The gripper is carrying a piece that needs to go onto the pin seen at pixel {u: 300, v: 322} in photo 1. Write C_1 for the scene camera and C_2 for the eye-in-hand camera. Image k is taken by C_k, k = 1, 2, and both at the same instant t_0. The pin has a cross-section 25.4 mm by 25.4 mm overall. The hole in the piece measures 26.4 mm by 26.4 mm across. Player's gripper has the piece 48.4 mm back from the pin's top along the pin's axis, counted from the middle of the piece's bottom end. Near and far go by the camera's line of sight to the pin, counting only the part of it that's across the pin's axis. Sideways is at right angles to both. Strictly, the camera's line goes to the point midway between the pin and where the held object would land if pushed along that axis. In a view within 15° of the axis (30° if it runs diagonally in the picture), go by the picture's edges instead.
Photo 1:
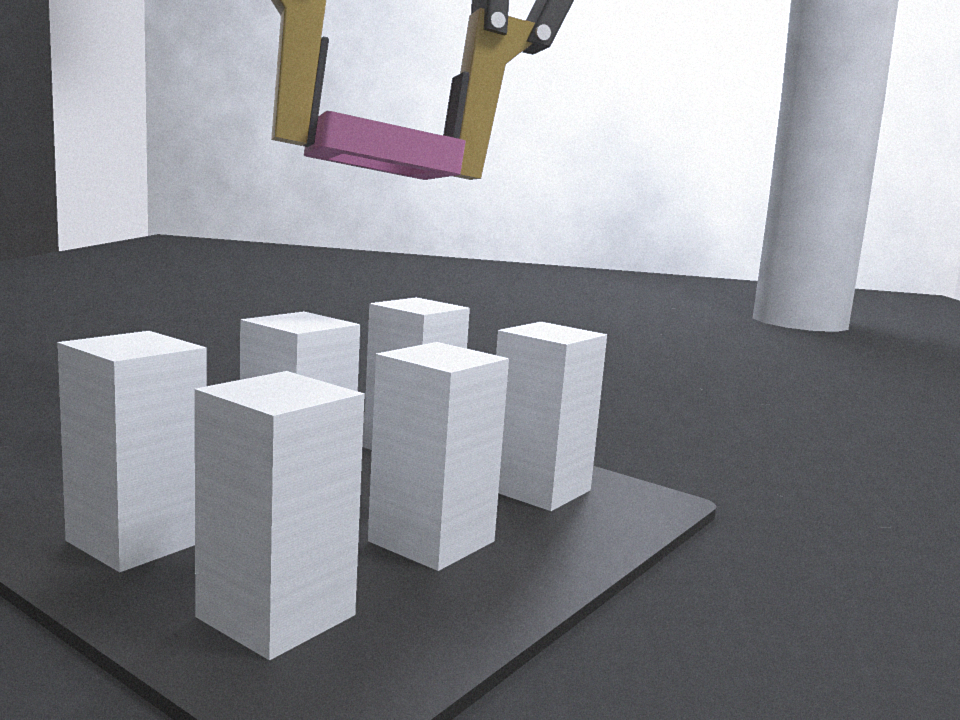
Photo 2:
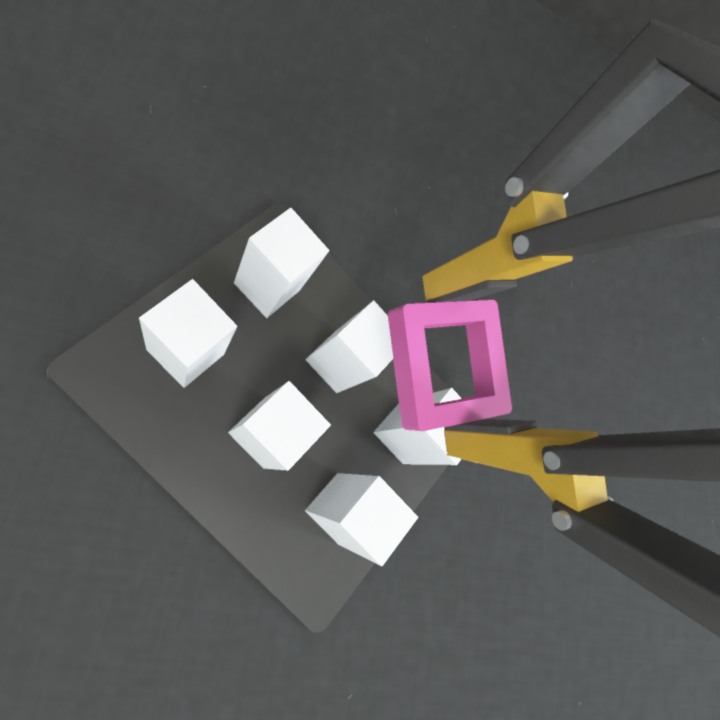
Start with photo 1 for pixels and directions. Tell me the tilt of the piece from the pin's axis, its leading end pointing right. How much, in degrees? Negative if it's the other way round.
-6

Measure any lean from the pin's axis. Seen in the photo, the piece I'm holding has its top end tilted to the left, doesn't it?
No
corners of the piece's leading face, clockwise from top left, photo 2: x=386, y=310, x=477, y=305, x=492, y=412, x=402, y=430
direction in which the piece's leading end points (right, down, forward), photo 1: [-0.16, 0.98, 0.11]

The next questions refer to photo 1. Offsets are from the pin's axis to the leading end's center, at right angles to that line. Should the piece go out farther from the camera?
No

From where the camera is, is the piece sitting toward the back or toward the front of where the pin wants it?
back

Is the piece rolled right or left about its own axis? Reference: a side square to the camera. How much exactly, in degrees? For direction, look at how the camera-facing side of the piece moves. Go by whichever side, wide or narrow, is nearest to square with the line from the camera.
right, 11°
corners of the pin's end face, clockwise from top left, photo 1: x=240, y=319, x=303, y=311, x=360, y=324, x=297, y=333
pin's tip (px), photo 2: x=374, y=337
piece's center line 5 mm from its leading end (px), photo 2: x=451, y=362
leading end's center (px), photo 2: x=442, y=364

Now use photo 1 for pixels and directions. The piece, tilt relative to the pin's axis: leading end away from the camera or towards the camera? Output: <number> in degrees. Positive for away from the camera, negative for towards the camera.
-6

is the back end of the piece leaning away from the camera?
yes
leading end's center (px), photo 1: x=378, y=165
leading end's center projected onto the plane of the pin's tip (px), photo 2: x=384, y=385
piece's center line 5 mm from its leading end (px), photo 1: x=381, y=148
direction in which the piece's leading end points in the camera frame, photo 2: [-0.46, 0.09, 0.88]
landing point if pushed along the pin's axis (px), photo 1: x=371, y=322

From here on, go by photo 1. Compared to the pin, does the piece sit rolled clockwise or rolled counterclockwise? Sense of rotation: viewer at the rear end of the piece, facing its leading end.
clockwise

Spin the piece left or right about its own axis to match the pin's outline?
right
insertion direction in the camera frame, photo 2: [-0.38, 0.20, 0.90]
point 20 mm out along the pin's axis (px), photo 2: x=394, y=326
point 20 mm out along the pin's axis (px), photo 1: x=302, y=256

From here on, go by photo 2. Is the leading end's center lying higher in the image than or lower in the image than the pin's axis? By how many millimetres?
lower, 21.1 mm

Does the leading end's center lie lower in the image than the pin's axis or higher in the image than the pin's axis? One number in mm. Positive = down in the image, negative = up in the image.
21.1
